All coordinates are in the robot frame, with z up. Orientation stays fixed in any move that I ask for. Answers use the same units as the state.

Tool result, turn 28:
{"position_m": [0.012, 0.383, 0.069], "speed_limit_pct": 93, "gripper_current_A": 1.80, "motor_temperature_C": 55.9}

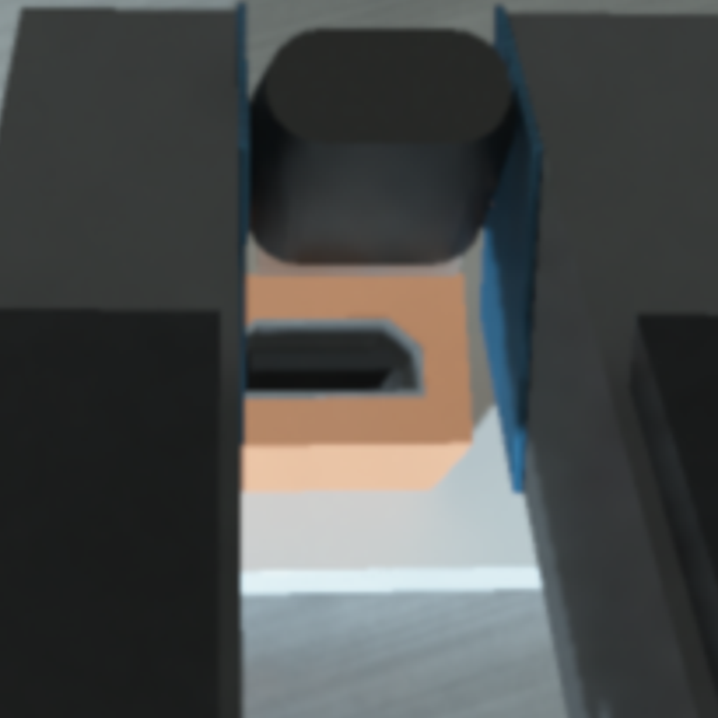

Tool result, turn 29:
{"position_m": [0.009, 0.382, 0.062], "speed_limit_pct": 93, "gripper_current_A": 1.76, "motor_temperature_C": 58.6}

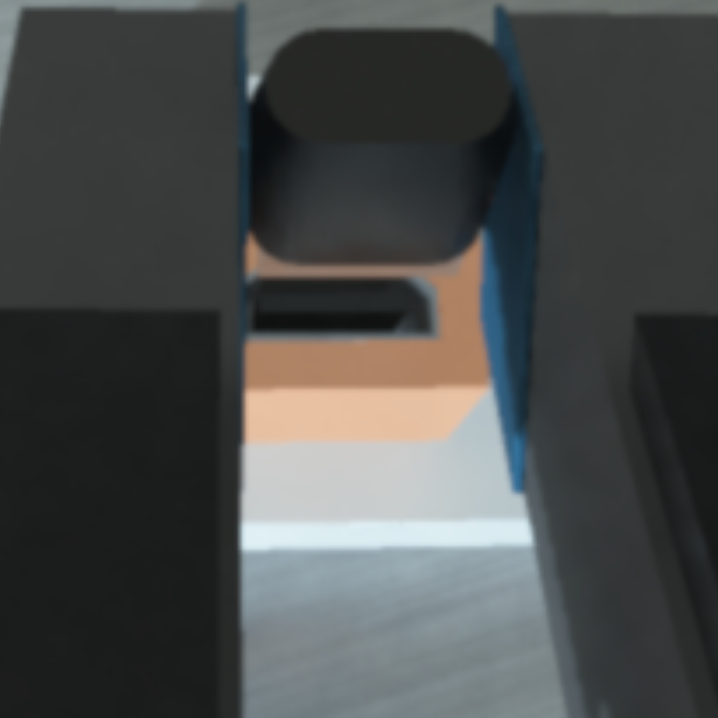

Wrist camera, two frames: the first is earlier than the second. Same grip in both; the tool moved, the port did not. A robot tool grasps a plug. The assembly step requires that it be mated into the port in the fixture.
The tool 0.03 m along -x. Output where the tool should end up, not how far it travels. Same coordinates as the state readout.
[-0.021, 0.382, 0.062]
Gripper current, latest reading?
1.76 A
